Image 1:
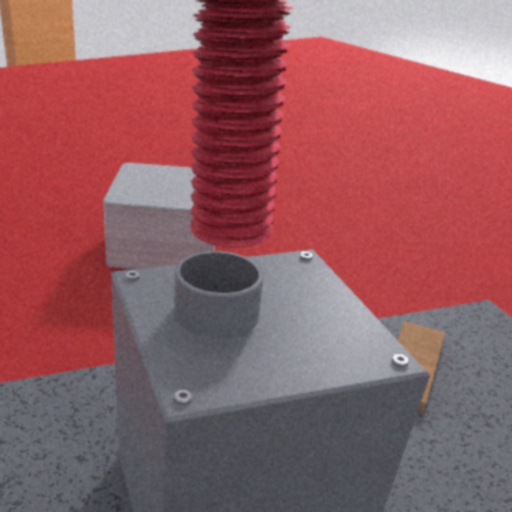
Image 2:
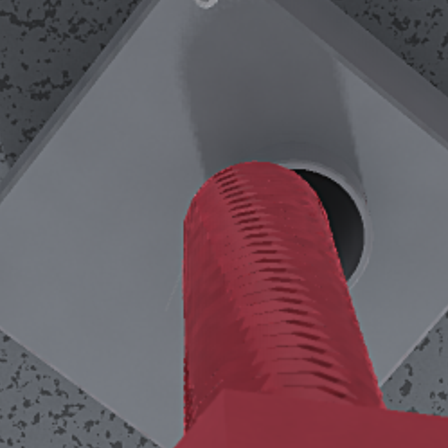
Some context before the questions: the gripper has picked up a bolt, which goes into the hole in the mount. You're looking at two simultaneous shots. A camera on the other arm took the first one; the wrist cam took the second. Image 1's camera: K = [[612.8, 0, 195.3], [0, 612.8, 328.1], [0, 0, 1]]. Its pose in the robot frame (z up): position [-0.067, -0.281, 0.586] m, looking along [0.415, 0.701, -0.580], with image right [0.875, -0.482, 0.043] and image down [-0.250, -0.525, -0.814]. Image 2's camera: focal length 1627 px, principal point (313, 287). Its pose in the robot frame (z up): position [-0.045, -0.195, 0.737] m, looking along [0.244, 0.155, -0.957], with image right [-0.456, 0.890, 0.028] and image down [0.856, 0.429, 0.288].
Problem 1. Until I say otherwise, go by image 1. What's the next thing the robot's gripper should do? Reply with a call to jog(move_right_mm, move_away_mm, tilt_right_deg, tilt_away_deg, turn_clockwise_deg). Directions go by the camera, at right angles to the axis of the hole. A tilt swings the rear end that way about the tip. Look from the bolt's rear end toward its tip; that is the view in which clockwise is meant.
jog(-2.1, 7.5, 2, -3, 0)
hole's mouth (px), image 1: (219, 271)
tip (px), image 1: (230, 231)
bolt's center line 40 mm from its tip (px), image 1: (240, 47)
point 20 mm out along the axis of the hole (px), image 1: (224, 200)
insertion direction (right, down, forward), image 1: [-0.04, 0.81, 0.58]
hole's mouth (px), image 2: (294, 237)
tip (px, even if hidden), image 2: (255, 228)
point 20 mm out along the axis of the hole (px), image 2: (296, 275)
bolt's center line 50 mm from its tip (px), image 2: (274, 356)
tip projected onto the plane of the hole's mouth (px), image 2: (256, 201)
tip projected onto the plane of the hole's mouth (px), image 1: (226, 287)

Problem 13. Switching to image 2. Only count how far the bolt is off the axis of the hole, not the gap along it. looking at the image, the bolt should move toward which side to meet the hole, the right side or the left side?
the right side
